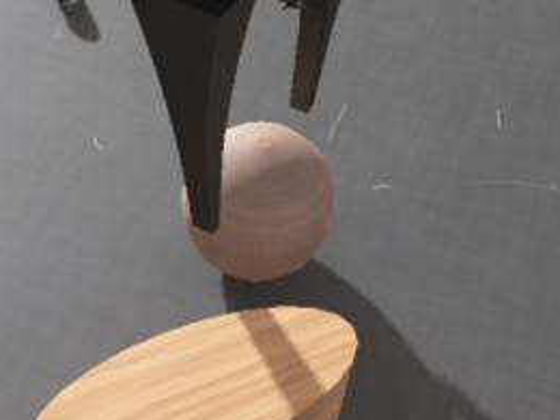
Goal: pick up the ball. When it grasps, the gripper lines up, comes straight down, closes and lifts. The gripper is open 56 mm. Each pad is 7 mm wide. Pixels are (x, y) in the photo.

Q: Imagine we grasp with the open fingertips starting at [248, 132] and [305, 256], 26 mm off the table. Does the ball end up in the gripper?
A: Yes.
